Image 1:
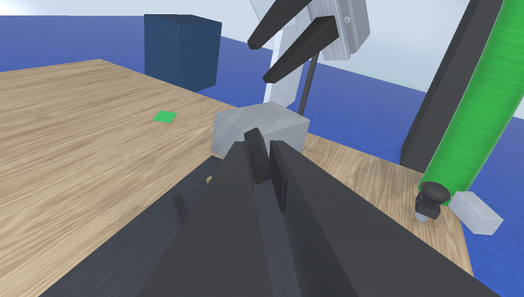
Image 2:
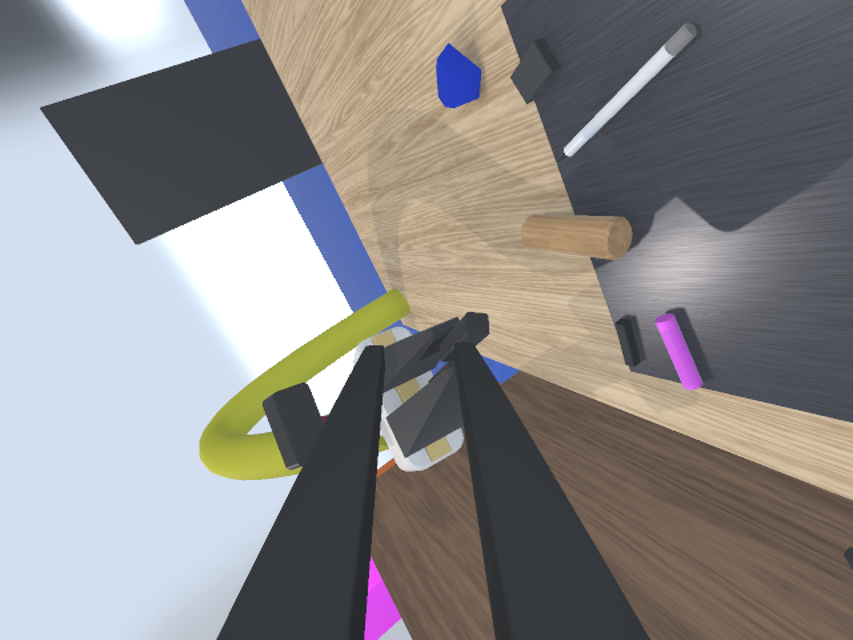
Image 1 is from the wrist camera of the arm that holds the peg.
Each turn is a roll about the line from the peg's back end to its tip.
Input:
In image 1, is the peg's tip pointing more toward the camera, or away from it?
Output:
away

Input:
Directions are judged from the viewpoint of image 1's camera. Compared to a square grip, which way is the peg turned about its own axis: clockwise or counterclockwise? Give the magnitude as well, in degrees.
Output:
28 degrees counterclockwise

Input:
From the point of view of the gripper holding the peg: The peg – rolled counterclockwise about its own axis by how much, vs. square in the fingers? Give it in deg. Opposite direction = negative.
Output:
+28
